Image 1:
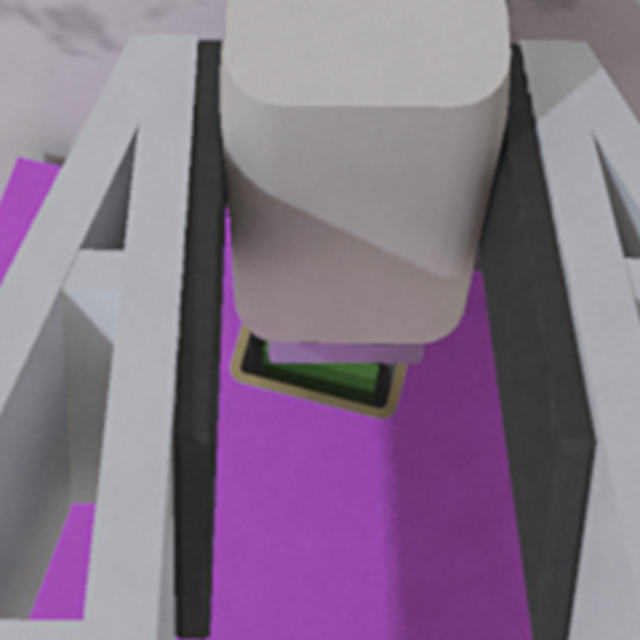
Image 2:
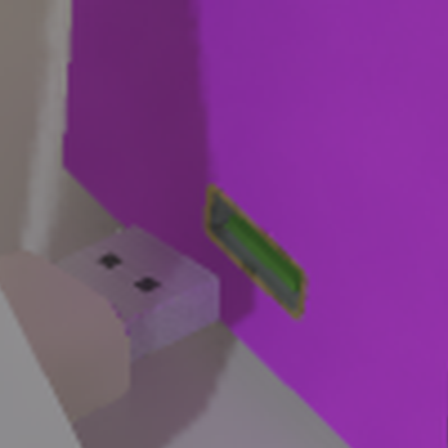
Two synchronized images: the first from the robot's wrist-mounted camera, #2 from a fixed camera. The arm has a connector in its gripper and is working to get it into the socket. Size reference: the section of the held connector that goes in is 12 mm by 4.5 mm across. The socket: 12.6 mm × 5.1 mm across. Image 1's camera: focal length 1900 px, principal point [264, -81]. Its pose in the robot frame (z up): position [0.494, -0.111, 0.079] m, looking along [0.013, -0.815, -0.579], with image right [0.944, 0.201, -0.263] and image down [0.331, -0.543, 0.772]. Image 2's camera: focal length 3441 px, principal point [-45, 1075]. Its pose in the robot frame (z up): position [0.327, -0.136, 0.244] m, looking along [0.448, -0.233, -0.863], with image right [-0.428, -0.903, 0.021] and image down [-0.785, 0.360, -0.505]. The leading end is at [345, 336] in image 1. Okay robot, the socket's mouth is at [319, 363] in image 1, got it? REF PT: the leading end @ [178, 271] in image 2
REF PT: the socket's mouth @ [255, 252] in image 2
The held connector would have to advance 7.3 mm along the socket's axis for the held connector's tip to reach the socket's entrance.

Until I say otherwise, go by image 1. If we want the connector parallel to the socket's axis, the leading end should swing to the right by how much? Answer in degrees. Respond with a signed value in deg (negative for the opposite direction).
-1
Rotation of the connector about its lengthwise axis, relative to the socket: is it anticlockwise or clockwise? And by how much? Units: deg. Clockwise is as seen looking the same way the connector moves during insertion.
anticlockwise, 15°
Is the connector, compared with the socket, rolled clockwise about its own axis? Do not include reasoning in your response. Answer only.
no
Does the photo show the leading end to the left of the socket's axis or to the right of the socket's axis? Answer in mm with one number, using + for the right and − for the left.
1.9
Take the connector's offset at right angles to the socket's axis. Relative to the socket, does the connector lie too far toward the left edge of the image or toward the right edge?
It lies too far toward the right edge.
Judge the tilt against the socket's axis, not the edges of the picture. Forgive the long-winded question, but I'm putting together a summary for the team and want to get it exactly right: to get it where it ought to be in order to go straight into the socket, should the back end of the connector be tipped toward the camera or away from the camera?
Away
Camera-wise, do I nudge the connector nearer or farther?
farther
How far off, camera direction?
0.6 mm too close to the camera.
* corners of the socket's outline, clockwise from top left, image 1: [254, 317], [399, 354], [385, 411], [237, 372]
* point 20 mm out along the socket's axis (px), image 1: [328, 253]
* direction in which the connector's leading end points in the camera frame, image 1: [0.01, 0.52, 0.85]
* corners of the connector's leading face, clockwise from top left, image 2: [135, 222], [221, 276], [222, 320], [136, 266]
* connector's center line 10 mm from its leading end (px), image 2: [91, 312]
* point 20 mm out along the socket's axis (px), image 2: [79, 350]
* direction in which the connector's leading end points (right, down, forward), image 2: [0.80, -0.46, 0.40]
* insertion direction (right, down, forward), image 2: [0.80, -0.51, 0.32]
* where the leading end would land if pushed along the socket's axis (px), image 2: [241, 236]
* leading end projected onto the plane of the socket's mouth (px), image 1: [341, 373]
